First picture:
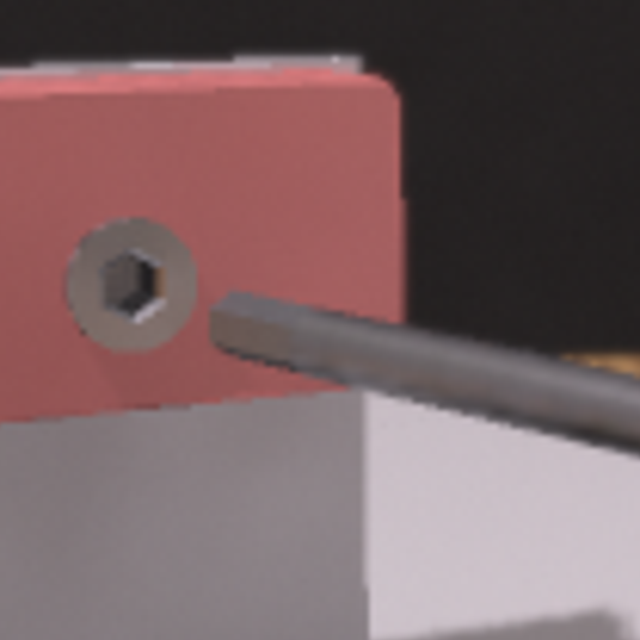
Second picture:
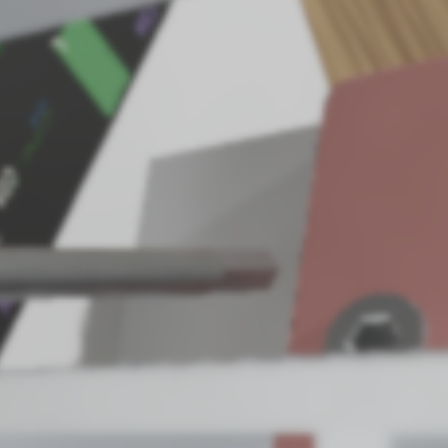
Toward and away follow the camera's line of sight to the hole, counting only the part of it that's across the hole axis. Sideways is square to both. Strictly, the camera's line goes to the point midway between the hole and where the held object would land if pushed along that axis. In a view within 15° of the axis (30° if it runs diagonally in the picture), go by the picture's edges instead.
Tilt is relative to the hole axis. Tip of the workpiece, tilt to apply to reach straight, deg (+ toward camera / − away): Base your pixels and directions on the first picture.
-19°
